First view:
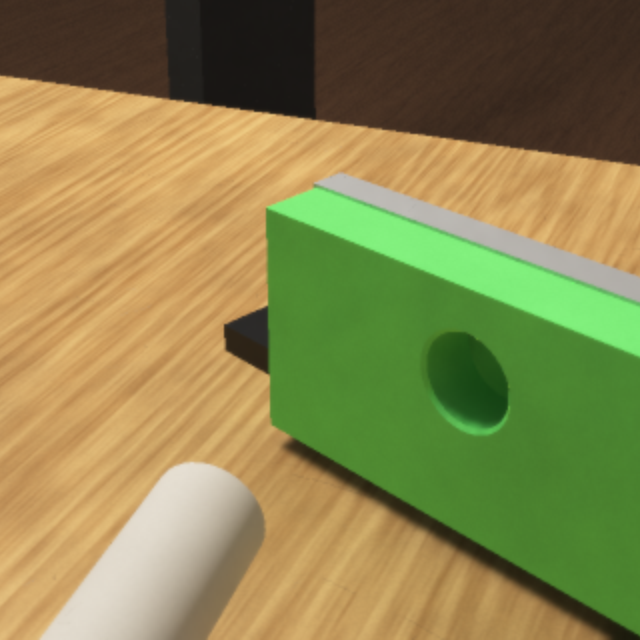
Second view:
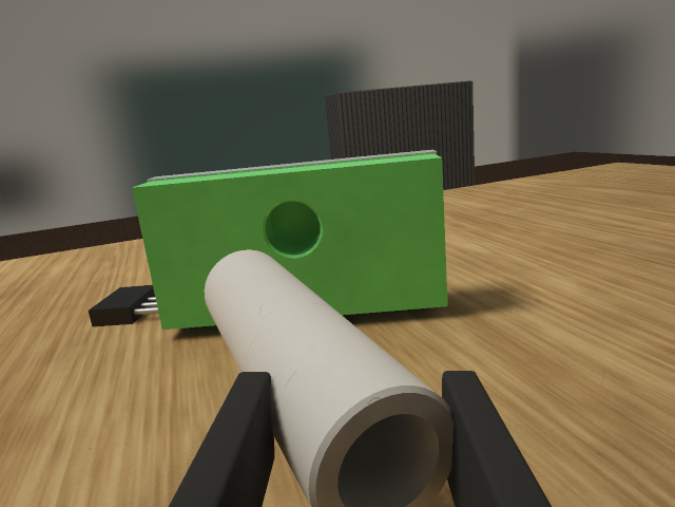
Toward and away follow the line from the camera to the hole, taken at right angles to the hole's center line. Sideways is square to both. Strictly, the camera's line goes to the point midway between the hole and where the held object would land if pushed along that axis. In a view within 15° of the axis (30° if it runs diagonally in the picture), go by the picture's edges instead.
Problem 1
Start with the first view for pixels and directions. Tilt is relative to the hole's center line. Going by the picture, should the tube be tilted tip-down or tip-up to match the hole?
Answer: tip-down

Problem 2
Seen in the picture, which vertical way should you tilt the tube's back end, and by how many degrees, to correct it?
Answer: Up, 18°

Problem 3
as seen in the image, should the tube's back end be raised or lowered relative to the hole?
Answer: it should be raised.

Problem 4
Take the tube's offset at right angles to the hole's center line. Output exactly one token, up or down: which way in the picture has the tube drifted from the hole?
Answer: up

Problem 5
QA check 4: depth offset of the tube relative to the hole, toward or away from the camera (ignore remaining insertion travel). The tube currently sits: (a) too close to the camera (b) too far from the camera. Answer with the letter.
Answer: b

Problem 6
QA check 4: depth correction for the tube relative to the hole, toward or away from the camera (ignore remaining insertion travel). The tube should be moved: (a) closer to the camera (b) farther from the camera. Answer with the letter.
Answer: a

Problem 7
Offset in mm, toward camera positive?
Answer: -3.8 mm

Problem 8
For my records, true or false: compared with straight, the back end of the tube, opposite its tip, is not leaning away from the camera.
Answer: True

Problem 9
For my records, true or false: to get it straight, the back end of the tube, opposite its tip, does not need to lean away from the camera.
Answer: False

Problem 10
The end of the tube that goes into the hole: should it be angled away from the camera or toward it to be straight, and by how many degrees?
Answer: Toward the camera, 18°
